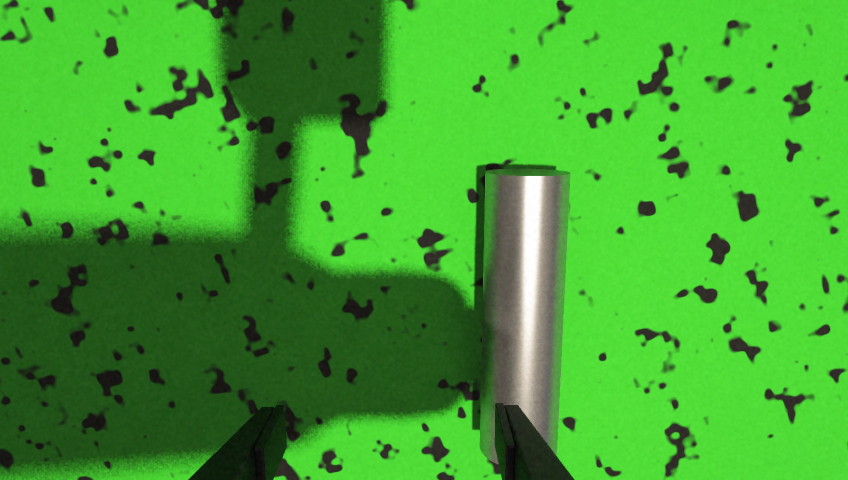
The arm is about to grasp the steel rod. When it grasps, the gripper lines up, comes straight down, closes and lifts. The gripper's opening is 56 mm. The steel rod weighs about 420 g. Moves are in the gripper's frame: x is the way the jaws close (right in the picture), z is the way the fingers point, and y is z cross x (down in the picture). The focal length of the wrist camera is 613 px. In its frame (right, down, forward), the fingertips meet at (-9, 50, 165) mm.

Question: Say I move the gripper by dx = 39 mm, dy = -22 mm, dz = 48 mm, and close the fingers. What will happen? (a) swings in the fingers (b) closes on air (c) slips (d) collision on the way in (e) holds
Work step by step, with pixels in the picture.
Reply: Open fingertips: (430, 294) and (596, 292)
Their height above the table: 9 mm
Way in: clear.
The fingers overlap it by 17 mm from their tips.
Width at the pads: 26 mm
Once gripped, the pads press on it head-on.
Weight: about 420 g
Center of mass: (522, 316), 7 mm horizontally from the middle of where it's gripped
The pads can hold that.
Answer: e
